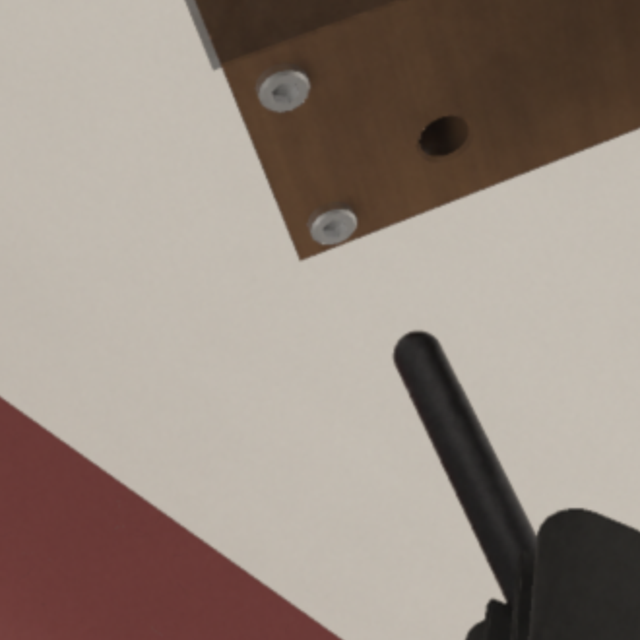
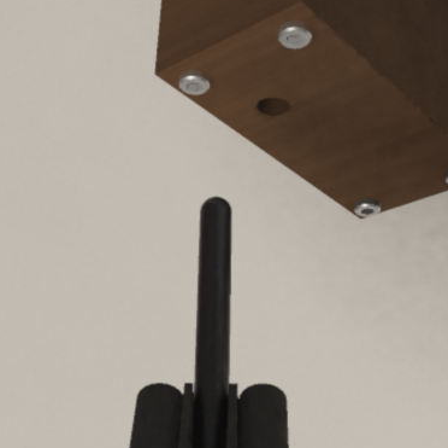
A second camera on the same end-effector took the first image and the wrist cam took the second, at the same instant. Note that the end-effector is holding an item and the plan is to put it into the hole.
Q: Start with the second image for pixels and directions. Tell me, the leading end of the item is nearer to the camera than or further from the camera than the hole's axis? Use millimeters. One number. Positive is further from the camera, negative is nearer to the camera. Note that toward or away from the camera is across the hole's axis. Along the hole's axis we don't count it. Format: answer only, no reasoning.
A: -10.0

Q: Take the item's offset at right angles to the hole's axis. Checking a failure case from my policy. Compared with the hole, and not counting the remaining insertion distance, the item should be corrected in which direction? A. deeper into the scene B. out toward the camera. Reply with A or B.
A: A

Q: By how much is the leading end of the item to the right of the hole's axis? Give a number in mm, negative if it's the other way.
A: -10.1

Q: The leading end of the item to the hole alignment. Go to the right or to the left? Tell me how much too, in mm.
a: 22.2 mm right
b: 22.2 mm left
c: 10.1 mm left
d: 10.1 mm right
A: d

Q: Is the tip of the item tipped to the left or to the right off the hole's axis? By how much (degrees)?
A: Left, 1 deg
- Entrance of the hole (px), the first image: (445, 139)
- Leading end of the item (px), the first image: (409, 338)
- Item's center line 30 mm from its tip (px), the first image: (509, 542)
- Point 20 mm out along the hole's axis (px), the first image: (502, 245)
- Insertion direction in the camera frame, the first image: [-0.40, -0.67, 0.63]
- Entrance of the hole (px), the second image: (272, 108)
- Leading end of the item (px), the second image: (216, 198)
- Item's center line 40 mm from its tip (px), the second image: (210, 422)
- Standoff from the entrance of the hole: 26.6 mm
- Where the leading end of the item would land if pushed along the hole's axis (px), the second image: (222, 77)
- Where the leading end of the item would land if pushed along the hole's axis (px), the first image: (341, 187)
